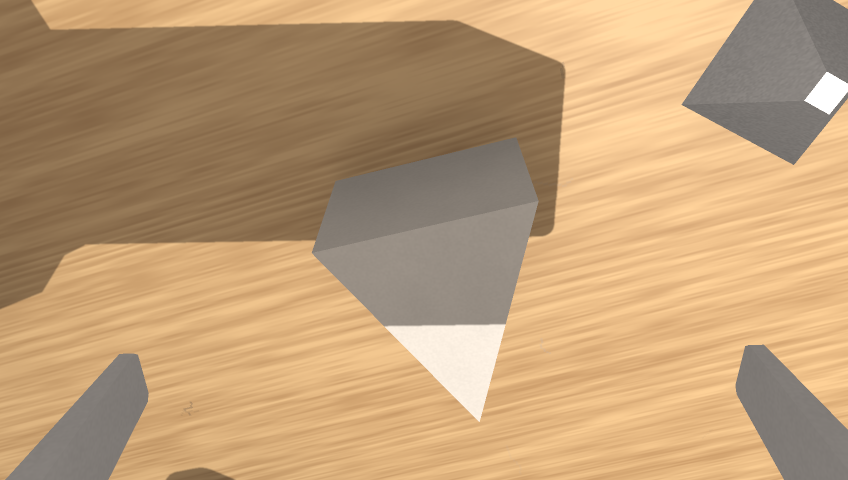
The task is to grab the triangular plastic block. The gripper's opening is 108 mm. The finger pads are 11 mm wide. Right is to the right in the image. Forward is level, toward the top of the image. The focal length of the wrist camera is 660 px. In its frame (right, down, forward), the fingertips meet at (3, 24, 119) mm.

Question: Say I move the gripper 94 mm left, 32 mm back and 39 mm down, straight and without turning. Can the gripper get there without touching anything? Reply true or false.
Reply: true

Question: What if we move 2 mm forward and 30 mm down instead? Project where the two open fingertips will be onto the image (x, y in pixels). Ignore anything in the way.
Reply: (193, 280) and (685, 272)

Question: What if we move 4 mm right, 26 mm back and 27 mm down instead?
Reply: (226, 385) and (684, 379)

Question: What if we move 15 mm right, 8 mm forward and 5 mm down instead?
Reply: (227, 320) and (822, 311)
